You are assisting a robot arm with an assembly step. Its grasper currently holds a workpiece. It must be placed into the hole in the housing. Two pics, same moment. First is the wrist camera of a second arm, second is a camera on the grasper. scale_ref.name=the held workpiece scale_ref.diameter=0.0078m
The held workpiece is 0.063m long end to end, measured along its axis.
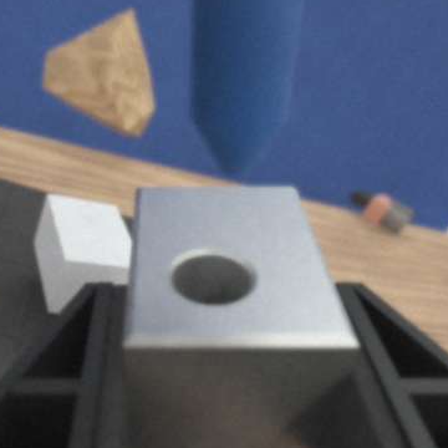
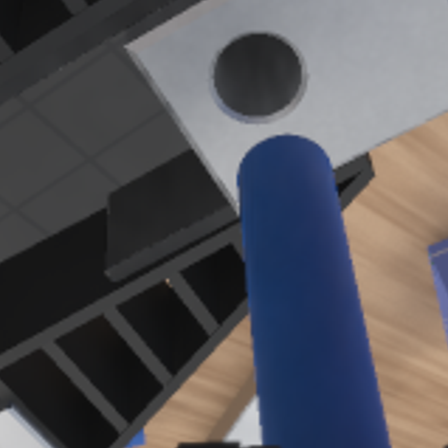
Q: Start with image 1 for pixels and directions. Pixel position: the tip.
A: [233, 169]

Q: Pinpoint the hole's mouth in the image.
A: [211, 275]

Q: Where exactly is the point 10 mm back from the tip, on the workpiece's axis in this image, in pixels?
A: [243, 45]

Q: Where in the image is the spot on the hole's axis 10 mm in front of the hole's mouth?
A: [219, 185]

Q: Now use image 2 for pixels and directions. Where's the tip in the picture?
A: [280, 149]

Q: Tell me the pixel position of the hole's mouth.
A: [257, 79]

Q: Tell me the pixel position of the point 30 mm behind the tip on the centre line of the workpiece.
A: [315, 379]

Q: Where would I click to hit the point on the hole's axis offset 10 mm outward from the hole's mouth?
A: [262, 136]

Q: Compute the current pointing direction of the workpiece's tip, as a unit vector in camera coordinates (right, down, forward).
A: [-0.05, -0.69, 0.72]

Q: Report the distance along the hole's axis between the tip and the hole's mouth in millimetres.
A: 11 mm

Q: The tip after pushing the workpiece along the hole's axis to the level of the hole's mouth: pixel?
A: [274, 85]

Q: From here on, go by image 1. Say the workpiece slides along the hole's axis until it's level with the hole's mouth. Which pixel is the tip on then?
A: [223, 268]

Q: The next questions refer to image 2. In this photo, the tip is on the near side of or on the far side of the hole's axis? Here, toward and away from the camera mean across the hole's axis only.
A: far side

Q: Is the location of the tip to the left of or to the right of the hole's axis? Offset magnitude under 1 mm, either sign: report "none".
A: right

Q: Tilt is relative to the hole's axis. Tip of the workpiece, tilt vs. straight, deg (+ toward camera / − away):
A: -2°

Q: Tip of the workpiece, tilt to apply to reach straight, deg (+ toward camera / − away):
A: 2°

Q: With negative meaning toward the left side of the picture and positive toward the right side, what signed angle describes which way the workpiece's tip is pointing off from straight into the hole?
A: -2°

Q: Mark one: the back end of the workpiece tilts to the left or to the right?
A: right

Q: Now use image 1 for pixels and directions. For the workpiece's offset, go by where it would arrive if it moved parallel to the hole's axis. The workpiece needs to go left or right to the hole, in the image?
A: Left

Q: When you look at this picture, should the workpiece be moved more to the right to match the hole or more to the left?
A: left
